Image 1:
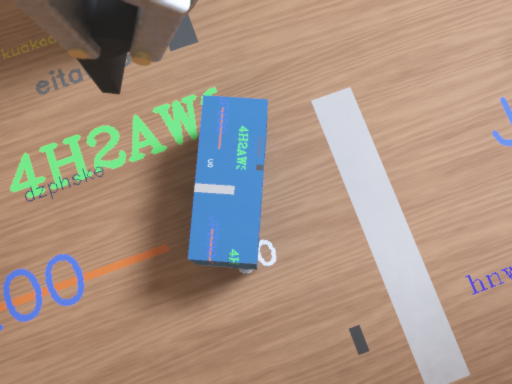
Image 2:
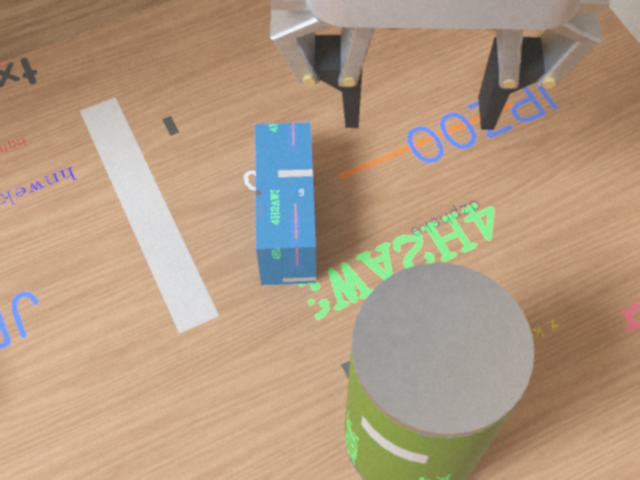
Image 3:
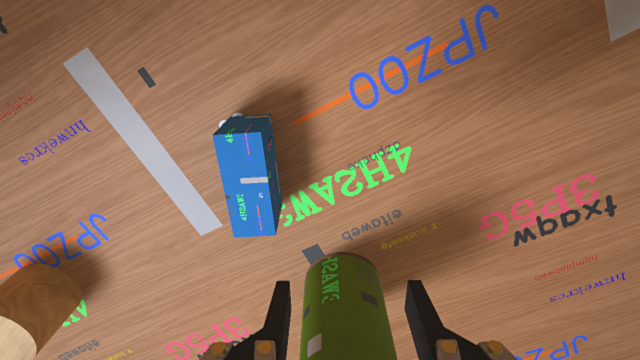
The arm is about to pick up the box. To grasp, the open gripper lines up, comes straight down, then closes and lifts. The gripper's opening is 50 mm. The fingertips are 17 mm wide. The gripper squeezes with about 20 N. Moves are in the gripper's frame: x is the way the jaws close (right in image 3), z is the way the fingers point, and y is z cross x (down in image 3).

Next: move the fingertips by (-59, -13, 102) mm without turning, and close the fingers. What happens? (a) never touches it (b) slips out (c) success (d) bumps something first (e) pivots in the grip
c
